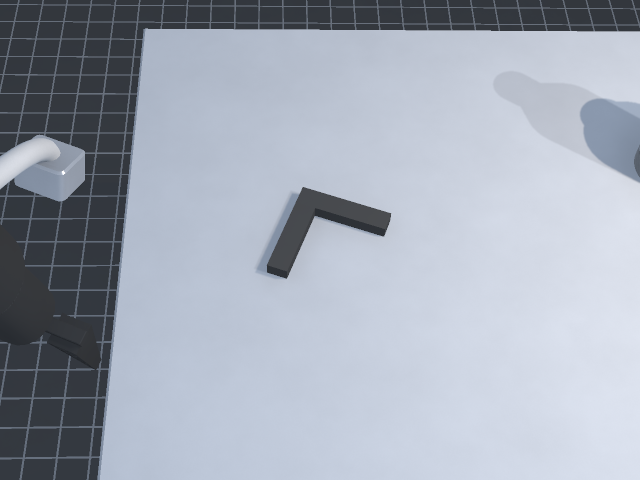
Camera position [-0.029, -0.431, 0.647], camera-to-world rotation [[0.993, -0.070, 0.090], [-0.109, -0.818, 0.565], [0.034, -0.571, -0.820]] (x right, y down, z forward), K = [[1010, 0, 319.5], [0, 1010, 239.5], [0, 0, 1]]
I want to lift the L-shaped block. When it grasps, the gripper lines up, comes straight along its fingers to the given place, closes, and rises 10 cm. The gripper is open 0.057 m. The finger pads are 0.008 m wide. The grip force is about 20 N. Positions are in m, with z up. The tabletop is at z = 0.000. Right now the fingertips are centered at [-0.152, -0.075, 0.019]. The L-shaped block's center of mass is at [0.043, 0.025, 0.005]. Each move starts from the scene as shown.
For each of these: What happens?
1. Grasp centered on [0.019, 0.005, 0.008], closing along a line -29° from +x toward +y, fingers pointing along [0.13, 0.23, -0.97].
It's held firmly, and lifts cleanly.
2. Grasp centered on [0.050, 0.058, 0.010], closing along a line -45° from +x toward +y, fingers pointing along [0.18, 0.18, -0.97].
A finger hits the L-shaped block on the way in.
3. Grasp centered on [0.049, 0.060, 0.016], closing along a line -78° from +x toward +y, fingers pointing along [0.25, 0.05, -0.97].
The fingers miss it, and close on air.
